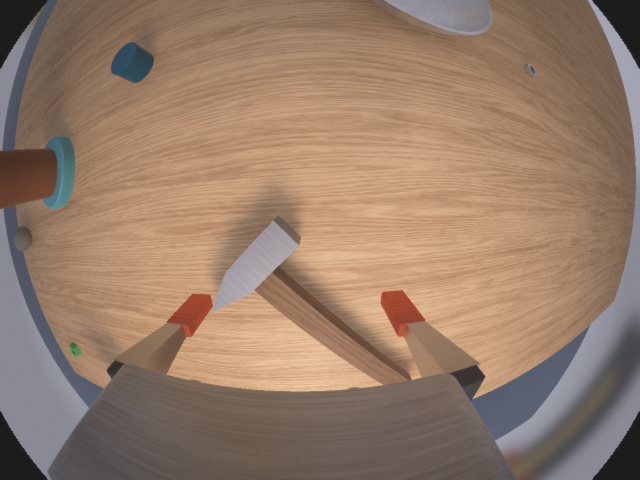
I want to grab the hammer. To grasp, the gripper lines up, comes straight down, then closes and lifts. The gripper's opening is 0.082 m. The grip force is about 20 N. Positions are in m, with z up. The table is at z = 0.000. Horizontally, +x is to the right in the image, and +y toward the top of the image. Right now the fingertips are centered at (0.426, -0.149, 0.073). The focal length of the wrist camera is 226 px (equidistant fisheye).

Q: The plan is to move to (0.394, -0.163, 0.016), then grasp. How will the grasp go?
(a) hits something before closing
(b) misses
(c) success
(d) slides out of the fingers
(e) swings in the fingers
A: c

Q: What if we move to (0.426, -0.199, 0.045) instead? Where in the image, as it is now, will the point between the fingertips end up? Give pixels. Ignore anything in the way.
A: (300, 344)

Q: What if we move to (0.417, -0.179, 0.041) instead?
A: (286, 316)

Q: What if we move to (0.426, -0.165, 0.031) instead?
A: (299, 290)

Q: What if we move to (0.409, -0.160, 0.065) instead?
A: (264, 311)
